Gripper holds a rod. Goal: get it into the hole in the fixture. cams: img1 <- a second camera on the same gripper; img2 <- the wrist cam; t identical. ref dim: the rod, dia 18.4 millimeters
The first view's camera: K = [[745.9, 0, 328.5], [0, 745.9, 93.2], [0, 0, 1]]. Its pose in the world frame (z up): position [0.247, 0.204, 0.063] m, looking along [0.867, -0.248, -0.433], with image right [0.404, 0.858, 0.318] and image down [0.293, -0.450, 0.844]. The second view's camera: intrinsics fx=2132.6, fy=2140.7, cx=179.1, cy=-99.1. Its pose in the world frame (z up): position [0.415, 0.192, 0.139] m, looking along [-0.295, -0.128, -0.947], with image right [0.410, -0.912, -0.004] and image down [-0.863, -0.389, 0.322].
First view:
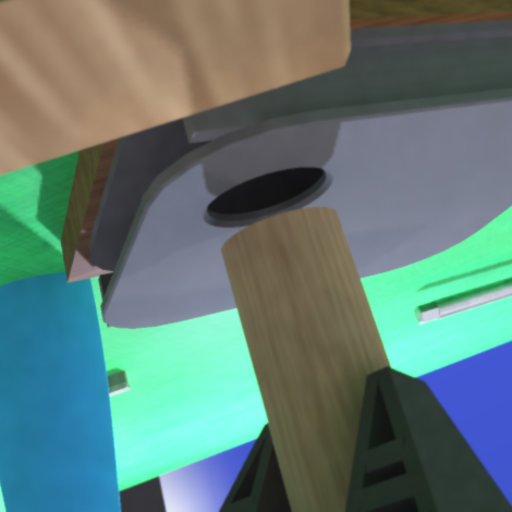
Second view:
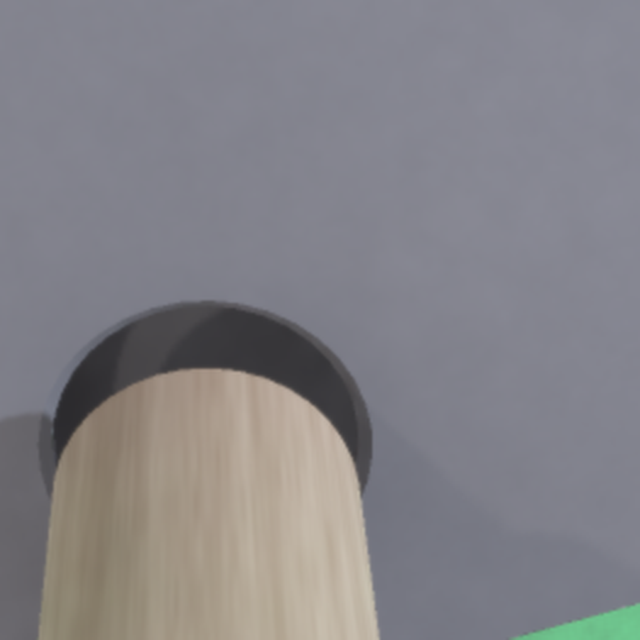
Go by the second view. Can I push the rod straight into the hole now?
Yes. It's lined up and straight, so push it straight in.

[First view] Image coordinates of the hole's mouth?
(269, 198)

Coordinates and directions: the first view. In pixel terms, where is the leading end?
(280, 233)

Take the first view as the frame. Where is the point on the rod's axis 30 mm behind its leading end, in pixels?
(345, 440)

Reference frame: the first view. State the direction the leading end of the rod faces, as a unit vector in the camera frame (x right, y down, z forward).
[-0.32, -0.84, 0.43]

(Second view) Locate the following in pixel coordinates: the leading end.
(205, 503)

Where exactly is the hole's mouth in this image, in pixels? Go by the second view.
(205, 449)

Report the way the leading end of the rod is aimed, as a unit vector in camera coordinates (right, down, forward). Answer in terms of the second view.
[0.00, -0.32, 0.95]

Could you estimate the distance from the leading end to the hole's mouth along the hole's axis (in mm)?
5.8 mm

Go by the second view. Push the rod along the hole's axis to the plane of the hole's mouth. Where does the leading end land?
(205, 448)

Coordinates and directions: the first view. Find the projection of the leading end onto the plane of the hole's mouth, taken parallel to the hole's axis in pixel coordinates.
(269, 198)
